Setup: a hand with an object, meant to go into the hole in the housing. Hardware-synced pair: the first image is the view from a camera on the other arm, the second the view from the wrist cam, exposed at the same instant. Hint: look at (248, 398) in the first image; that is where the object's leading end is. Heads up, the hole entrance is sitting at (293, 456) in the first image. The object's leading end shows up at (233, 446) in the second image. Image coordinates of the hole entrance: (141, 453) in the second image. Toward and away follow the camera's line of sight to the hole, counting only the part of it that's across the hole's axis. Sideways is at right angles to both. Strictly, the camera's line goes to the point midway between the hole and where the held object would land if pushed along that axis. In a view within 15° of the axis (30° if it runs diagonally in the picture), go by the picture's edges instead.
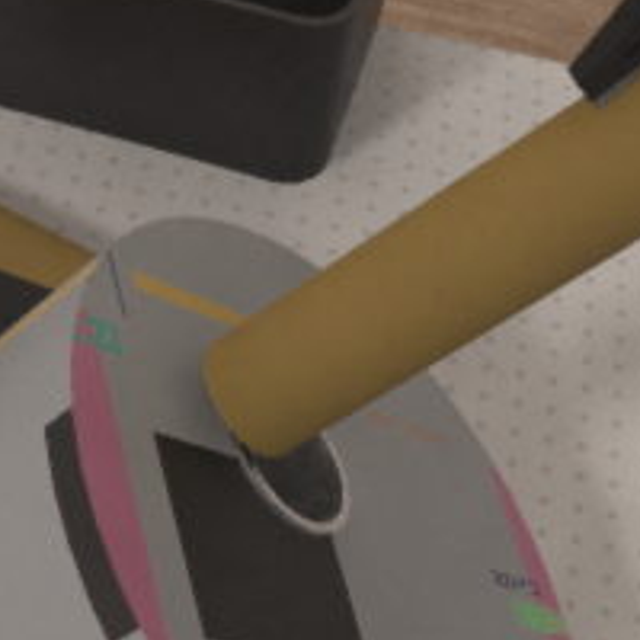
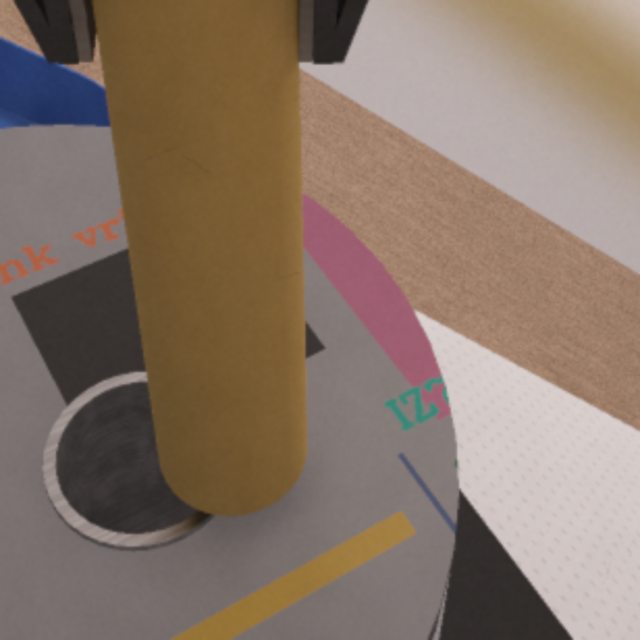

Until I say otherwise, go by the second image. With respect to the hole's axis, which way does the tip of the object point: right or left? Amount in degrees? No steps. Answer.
1.7 degrees right

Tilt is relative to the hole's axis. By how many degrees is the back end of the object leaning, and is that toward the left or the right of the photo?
1.7°, toward the left.

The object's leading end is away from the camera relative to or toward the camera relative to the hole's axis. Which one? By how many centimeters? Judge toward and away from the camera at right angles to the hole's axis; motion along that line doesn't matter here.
0.19 cm toward

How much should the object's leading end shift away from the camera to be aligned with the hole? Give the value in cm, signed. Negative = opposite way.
0.19

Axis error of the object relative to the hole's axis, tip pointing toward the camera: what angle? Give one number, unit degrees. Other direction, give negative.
0.4
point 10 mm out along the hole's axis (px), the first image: (337, 428)
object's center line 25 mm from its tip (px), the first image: (365, 324)
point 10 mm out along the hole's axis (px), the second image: (137, 413)
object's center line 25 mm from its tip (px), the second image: (224, 339)
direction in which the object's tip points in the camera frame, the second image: [0.03, 0.80, 0.61]
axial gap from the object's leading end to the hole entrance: 0.23 cm
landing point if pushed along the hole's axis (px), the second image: (233, 455)
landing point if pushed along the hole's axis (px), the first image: (238, 405)

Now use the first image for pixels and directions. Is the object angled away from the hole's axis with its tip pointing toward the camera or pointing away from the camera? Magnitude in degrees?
0.6 degrees toward

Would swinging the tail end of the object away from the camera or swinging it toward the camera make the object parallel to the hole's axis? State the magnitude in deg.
0.6 degrees toward

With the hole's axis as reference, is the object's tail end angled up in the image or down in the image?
down

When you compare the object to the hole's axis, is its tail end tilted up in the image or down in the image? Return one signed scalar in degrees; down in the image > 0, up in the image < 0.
1.7
